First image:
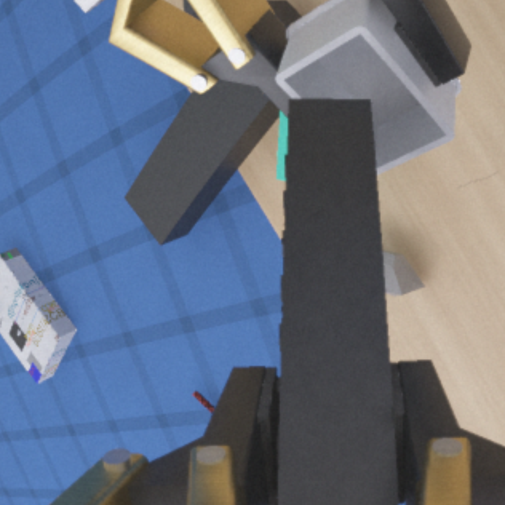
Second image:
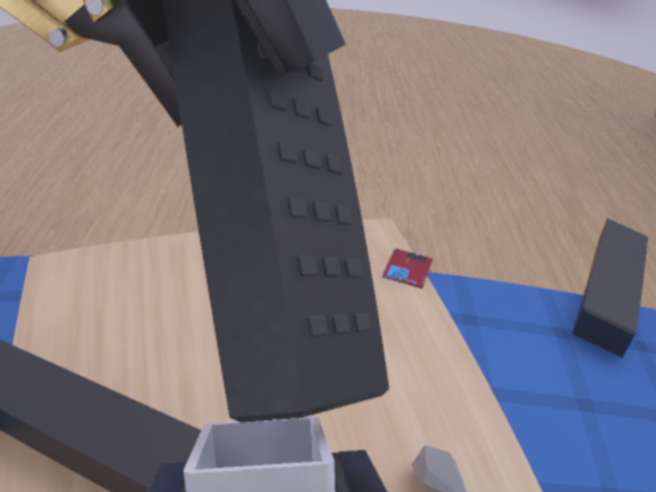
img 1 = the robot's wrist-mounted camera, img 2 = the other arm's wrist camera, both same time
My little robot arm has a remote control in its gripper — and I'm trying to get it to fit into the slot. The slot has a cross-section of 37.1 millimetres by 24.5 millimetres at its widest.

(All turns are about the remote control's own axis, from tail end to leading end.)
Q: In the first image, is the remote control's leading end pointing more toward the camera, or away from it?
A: Away
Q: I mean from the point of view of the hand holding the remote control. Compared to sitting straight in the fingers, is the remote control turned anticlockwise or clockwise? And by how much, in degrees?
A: Clockwise, 4°
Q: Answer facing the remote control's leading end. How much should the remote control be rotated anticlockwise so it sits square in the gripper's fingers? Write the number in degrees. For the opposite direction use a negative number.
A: -4
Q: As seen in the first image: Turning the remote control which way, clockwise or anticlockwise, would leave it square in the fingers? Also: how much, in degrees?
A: Anticlockwise, 4°
